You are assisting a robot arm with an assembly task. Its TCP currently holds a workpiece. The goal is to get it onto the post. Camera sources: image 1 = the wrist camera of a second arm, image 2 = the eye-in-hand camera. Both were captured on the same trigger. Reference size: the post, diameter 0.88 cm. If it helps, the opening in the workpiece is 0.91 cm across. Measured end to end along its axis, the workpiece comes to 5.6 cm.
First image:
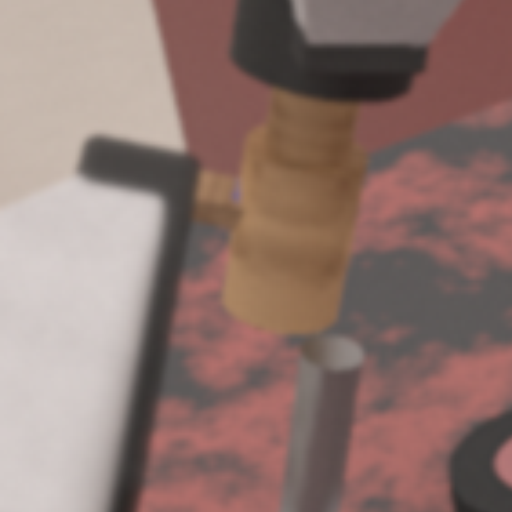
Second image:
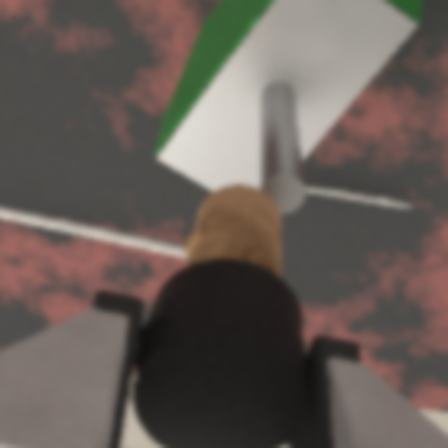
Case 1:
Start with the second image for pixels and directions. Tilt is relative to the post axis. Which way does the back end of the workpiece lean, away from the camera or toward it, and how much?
Toward the camera, 4 degrees.
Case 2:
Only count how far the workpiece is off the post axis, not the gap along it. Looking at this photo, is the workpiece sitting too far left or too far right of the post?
It's sitting too far left.
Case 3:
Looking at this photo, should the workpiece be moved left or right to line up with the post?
It should be moved right.
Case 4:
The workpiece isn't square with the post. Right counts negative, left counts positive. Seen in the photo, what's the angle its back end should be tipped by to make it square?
-2°
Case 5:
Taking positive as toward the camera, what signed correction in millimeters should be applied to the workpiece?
+4.2 mm
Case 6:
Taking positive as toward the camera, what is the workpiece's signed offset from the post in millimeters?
-4.2 mm
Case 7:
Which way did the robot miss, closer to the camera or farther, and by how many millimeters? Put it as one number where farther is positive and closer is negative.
+4.2 mm
